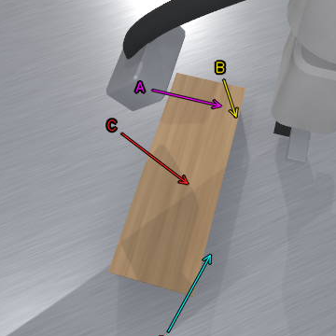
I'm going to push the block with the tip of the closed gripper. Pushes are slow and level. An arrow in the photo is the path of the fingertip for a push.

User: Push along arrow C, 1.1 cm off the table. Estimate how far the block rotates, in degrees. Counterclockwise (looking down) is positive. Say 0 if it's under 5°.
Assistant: 0
